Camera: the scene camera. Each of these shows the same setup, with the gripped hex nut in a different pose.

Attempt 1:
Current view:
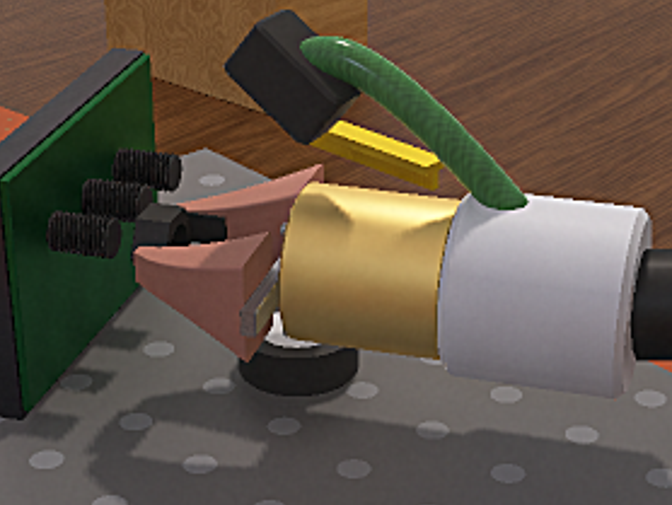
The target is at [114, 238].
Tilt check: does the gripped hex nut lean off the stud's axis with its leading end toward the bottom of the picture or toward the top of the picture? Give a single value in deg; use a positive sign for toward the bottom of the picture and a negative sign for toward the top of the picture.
0
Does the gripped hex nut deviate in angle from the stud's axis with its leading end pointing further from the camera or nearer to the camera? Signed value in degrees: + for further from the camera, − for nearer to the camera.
0
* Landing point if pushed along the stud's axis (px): [115, 237]

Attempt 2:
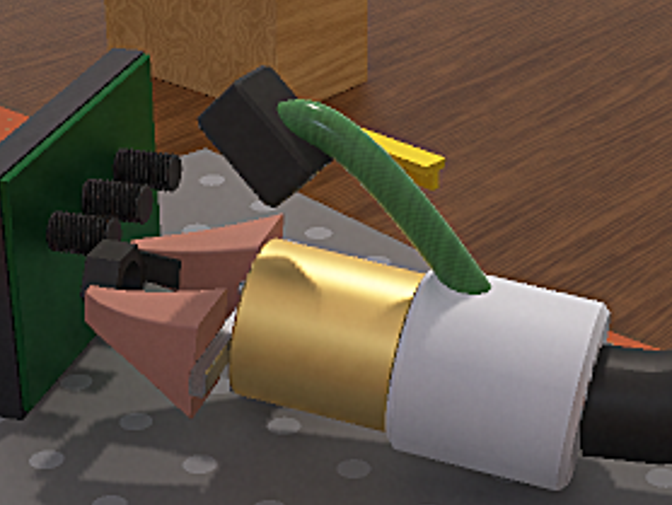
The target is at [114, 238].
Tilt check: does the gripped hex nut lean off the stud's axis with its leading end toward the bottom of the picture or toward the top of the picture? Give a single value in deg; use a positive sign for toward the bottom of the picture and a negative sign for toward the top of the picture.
-1
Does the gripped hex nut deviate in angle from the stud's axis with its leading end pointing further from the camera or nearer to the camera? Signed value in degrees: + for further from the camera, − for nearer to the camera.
1
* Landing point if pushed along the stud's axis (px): [93, 277]

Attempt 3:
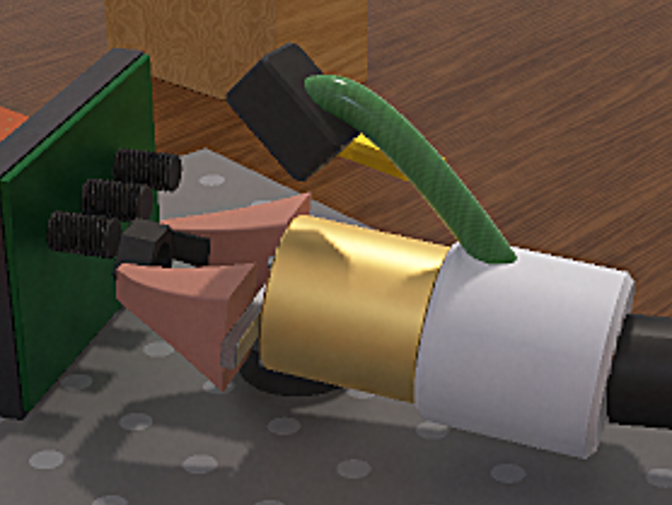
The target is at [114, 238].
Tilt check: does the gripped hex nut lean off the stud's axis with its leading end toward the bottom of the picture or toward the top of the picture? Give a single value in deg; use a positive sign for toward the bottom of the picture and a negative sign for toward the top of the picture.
-5
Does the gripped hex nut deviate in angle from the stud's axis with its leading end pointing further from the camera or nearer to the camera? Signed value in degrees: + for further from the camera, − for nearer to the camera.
-2
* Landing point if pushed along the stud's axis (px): [109, 253]

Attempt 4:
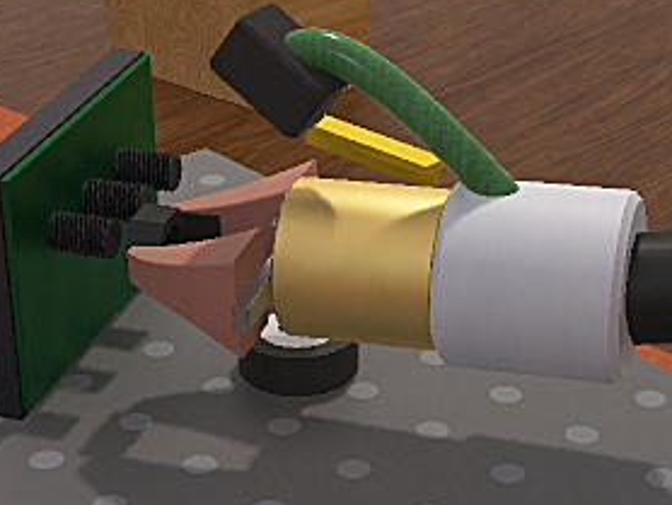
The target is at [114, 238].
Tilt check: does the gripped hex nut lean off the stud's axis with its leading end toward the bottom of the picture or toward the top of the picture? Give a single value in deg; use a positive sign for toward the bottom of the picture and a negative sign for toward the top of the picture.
0
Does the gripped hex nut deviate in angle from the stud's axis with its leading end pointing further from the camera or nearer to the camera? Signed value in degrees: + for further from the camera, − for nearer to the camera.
0
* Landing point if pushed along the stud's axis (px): [114, 238]

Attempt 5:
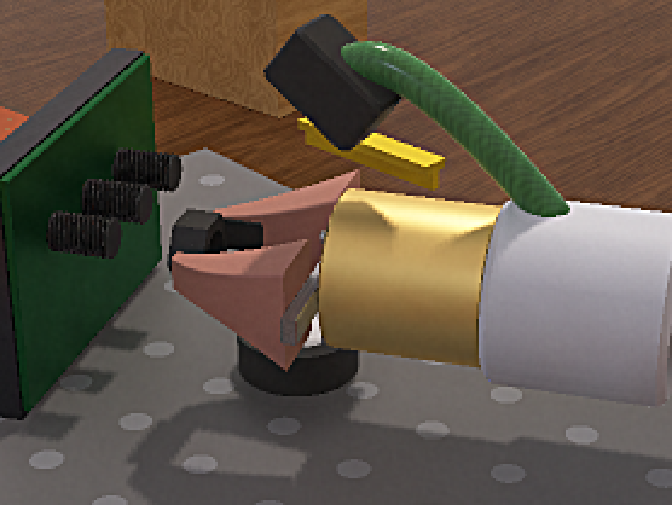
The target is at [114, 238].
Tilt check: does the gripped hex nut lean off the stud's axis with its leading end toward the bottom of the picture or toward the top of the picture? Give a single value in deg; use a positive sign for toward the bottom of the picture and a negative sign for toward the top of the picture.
0
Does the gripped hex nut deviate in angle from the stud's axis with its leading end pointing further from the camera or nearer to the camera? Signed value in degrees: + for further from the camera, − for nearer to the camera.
0
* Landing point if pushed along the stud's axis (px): [114, 238]

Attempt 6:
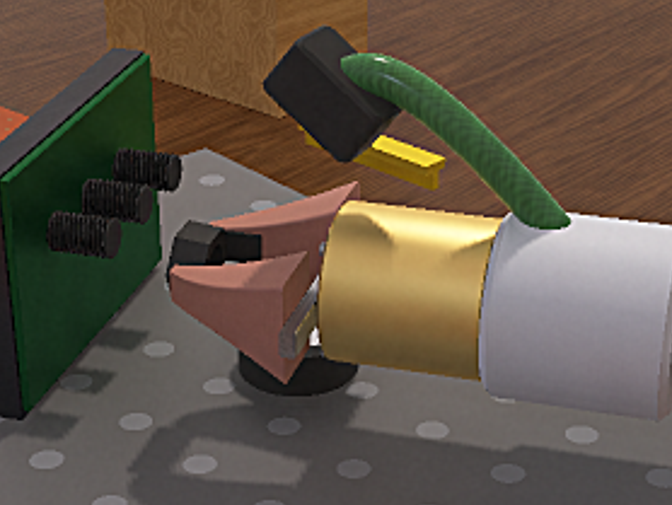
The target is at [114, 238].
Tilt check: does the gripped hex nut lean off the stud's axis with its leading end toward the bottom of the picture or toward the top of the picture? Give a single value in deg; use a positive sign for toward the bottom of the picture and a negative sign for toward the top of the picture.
-5
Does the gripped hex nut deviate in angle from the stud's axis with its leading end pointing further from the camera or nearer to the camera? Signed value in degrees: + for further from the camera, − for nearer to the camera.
-3
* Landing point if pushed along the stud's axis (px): [108, 249]

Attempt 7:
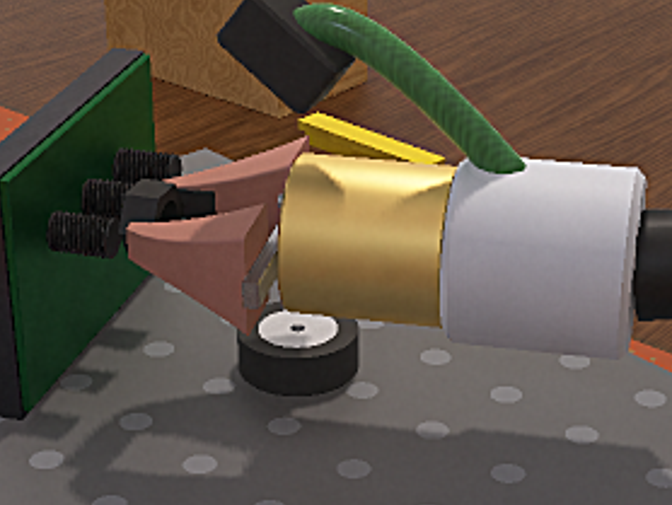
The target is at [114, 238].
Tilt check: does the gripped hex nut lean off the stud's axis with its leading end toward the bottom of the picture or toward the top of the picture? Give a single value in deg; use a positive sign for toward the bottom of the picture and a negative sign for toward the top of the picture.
-2
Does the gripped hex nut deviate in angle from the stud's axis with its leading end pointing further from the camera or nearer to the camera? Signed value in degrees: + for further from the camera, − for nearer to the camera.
3
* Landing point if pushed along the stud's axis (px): [110, 214]

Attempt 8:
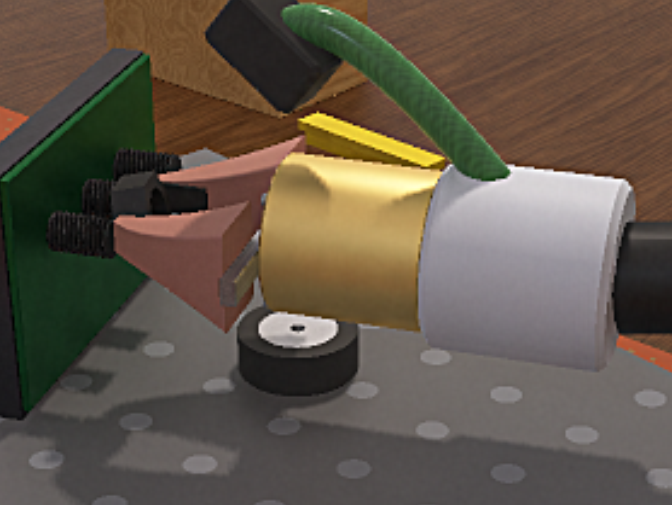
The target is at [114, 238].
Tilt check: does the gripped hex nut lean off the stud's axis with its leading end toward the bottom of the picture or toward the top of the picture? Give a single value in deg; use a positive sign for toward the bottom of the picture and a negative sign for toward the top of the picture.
15
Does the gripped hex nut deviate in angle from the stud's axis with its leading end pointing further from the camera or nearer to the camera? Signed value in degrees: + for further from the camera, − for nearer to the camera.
0
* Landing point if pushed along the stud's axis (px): [111, 213]
